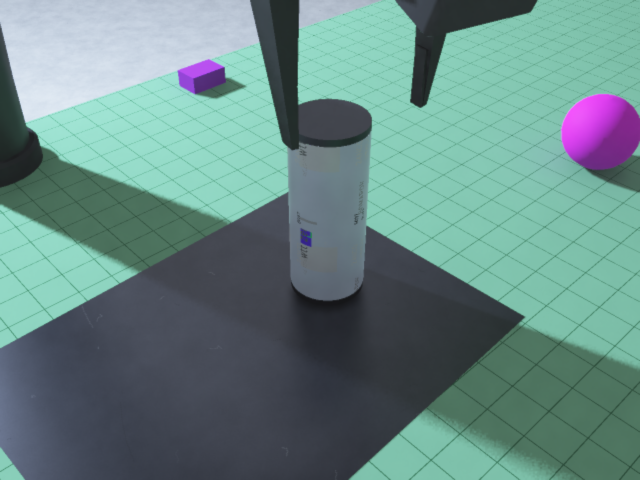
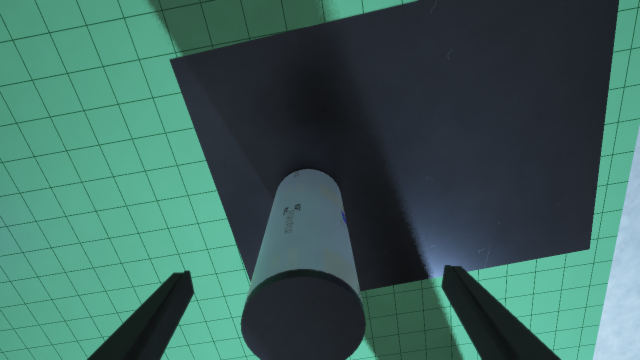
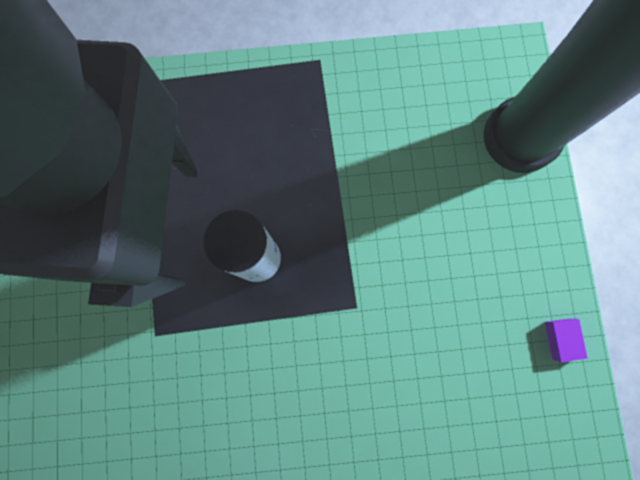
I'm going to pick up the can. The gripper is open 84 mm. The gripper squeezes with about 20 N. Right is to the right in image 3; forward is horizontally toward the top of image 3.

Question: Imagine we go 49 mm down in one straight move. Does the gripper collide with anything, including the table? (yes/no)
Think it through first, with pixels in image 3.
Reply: Path of the gripper's tip: [185, 227] to [202, 237]
Height above the table: 149 mm to 100 mm
Nothing is in the way.
Answer: no
